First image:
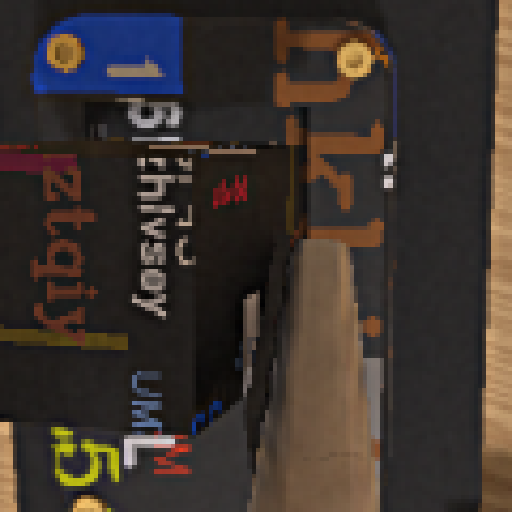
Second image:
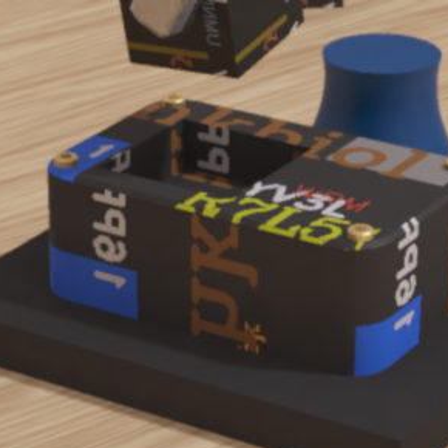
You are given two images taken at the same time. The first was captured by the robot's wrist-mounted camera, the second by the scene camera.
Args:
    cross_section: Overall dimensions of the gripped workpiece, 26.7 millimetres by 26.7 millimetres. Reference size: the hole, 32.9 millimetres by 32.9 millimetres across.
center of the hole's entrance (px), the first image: [198, 215]
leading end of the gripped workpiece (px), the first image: [199, 245]
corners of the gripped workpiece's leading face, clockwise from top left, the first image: [98, 137], [300, 144], [299, 353], [103, 341]
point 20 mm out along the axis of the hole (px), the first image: [170, 240]
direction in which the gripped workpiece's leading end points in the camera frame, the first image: [0.16, -0.17, 0.97]
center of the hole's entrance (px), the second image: [206, 157]
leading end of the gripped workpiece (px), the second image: [217, 42]
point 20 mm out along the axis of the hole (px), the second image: [206, 67]
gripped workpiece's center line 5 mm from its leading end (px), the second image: [214, 21]
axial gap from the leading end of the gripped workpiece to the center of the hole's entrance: 24.0 mm
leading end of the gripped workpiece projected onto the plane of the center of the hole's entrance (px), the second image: [217, 150]
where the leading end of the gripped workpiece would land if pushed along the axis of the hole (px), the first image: [229, 215]

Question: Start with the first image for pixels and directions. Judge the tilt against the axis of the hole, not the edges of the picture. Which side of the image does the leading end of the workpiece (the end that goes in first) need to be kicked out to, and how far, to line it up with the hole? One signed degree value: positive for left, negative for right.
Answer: 10°

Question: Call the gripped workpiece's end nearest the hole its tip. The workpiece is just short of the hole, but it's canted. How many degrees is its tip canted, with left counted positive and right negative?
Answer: -10°

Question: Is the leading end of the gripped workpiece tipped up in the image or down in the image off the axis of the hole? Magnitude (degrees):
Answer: down, 4°

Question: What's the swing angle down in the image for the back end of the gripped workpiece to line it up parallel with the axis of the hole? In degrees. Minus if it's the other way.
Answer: 4

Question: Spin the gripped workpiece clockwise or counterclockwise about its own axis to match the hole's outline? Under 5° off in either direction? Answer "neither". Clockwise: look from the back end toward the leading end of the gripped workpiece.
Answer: neither

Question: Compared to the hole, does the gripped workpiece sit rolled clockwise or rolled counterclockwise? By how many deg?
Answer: 0°
